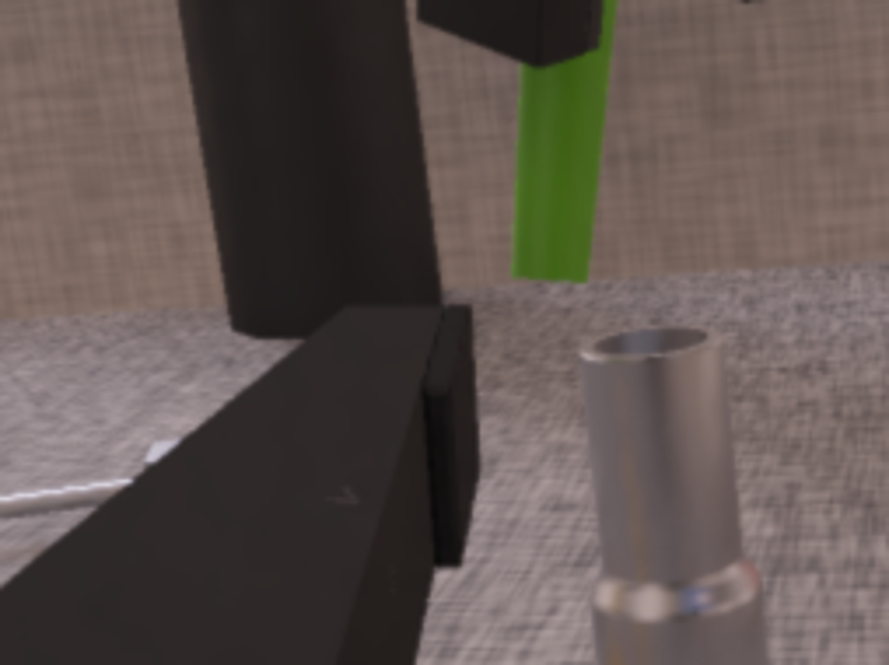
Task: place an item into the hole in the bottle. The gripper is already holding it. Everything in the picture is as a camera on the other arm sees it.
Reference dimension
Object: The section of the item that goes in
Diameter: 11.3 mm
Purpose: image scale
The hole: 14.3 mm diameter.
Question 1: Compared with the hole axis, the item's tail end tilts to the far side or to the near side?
far side

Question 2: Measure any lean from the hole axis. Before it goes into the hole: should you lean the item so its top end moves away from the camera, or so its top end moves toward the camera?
toward

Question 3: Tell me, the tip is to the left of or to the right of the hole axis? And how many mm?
11 mm left

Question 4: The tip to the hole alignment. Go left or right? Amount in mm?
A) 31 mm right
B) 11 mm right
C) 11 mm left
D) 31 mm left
B

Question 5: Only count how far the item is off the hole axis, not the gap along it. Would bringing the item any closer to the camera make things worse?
Yes

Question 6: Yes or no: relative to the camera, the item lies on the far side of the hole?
No

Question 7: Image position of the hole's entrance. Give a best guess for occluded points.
(650, 341)

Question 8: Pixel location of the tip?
(549, 280)

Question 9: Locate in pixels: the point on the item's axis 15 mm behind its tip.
(559, 151)

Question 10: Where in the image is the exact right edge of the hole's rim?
(708, 334)

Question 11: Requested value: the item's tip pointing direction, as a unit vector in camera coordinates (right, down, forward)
[-0.08, 0.99, 0.08]

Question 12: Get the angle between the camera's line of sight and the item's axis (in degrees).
89

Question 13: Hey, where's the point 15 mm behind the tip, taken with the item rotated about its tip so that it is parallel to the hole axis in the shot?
(534, 152)

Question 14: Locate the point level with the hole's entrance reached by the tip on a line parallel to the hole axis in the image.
(559, 360)

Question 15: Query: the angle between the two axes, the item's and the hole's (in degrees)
14
